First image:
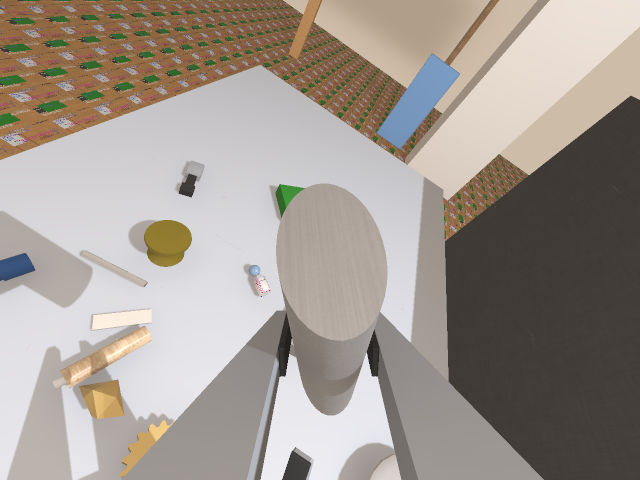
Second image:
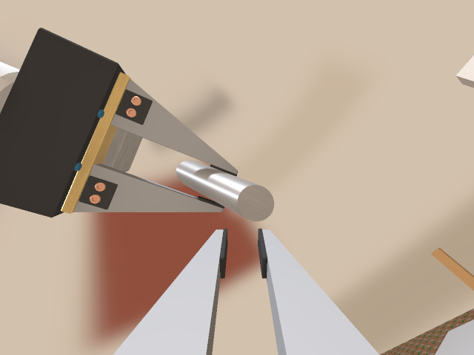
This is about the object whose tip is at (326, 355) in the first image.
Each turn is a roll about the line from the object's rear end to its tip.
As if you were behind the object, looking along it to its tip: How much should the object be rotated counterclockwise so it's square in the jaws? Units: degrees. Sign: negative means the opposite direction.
-5
